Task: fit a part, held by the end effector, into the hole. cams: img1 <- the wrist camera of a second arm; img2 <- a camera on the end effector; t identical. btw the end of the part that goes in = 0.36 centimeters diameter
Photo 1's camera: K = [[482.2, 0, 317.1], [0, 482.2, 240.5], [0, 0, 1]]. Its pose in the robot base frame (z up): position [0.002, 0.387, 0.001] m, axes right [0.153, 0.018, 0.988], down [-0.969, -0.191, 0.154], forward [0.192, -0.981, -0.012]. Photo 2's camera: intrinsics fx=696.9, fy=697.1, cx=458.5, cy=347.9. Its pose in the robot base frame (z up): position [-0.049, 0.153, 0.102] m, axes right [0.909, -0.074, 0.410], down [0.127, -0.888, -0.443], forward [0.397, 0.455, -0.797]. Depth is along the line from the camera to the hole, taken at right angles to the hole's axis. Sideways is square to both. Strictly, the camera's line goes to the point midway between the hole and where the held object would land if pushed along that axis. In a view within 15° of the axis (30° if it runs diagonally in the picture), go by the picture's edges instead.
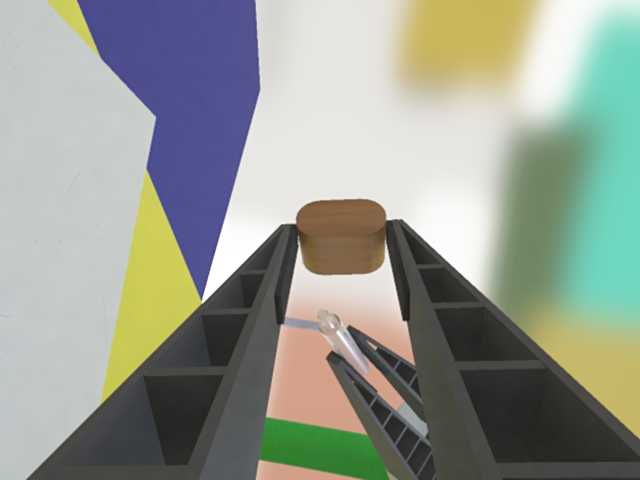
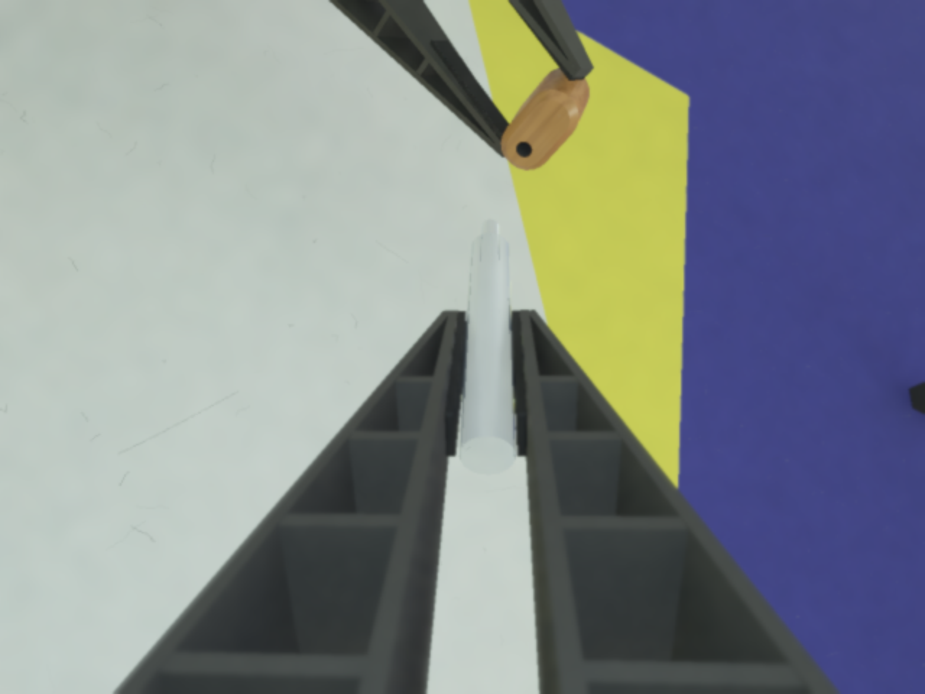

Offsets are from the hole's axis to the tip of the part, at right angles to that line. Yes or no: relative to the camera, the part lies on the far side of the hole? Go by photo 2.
Yes
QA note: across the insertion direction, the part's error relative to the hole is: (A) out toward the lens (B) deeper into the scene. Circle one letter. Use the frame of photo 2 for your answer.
B
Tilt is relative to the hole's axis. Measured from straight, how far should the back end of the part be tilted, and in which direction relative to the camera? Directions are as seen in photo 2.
8°, away from the camera
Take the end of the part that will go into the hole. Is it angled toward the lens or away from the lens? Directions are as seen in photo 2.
Away from the lens
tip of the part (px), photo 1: (322, 314)
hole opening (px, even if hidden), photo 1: (324, 260)
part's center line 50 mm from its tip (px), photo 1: (354, 359)
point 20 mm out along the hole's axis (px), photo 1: (329, 304)
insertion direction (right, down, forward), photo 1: [-0.08, -0.66, -0.75]
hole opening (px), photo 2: (524, 149)
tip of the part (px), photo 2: (490, 226)
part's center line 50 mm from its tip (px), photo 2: (488, 397)
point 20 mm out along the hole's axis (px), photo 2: (501, 190)
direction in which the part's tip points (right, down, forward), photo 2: [0.04, -0.63, 0.78]
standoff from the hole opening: 29 mm
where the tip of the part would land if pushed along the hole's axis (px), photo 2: (523, 164)
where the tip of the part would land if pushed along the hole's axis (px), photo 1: (314, 254)
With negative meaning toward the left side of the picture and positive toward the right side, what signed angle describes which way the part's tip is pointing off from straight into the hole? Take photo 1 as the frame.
-12°
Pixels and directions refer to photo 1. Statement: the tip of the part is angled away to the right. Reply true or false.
false
